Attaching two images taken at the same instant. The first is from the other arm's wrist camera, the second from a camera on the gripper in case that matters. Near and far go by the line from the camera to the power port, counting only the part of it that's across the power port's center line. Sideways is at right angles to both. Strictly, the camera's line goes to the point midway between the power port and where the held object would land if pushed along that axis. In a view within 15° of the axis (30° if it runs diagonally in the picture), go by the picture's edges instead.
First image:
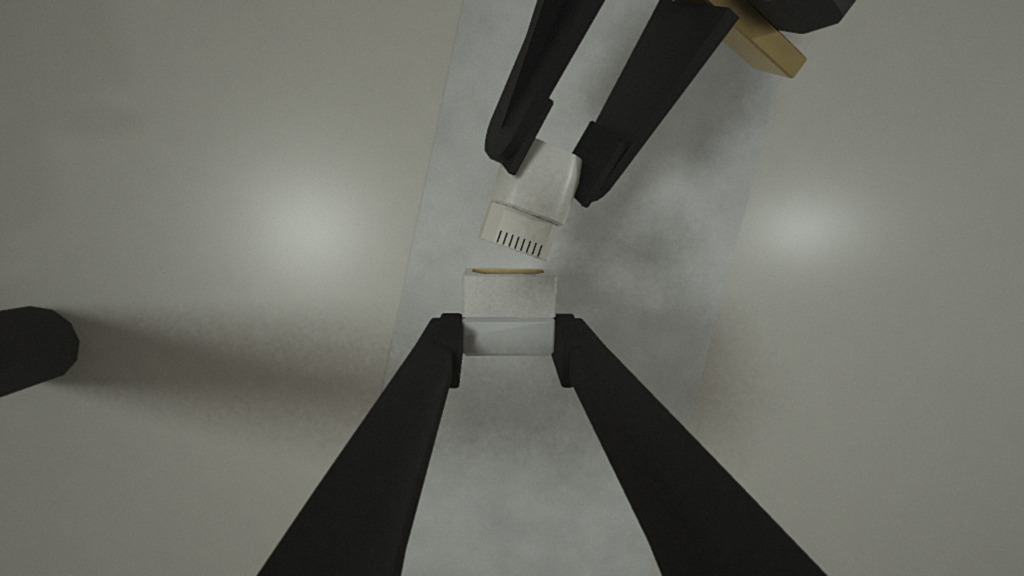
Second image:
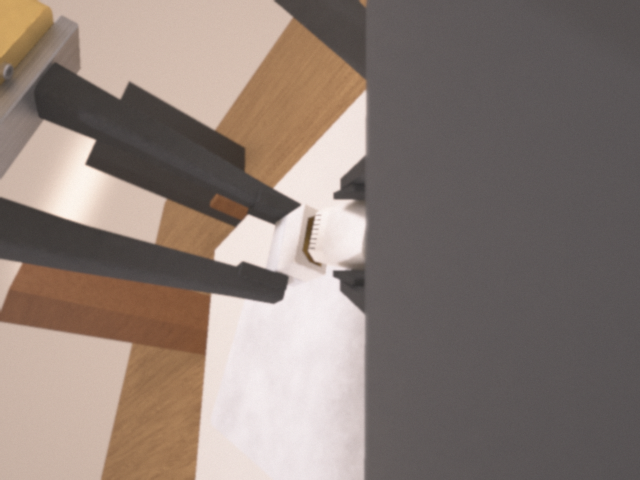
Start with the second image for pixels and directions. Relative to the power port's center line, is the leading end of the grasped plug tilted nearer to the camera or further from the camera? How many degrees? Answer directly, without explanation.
Further, 11°
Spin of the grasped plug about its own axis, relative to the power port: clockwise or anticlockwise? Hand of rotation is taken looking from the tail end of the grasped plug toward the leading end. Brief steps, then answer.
Across its leading end, its midline runs from [316, 261] to [327, 208]
Matched to the power port, that would run from [312, 260] to [330, 210]
So it's rolled about 9° anticlockwise
So: Anticlockwise
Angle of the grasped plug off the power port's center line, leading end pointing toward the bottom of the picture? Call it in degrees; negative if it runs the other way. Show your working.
Leading end at [321, 234]
20 mm back along its center line: [357, 234]
If it were straight, that would be at [358, 216]
The difference has a component of 16.1 px toward the bottom of the picture
At about 2.99 px/mm, that's 16.1 / 2.99 = 5.4 mm
Its tail end leans asin(5.4 / 20) = 16° that way, so its leading end points toward the top of the picture
So: -16
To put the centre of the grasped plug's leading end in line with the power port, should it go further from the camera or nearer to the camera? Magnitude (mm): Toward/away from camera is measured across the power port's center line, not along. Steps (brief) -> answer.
The second image: leading end at [321, 234], power port at [315, 238]
The first image: leading end at [513, 249], power port at [508, 271]
Let g be the gap along the axis, d the offset away from the second image's camera, and s the offset downward in the second image
s ≈ -0.1 mm
In the second image it looks 3.0 mm out along the axis: 0.67 g + 0.74 d = 3.0
In the first image it looks 6.3 mm out along the axis: 0.99 g + 0.1 d + 0.1 s = 6.3
Solving: g = 6.6 mm, d = -1.9 mm
So: Further, 1.9 mm
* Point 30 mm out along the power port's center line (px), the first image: [510, 167]
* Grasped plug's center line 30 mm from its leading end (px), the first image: [547, 150]
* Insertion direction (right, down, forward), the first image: [-0.02, 0.98, 0.18]
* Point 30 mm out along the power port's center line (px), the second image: [368, 211]
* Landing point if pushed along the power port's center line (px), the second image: [311, 240]
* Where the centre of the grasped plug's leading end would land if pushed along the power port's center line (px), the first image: [512, 272]
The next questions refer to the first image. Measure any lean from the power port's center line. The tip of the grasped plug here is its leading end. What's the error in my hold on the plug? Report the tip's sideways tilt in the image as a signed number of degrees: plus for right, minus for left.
-18°
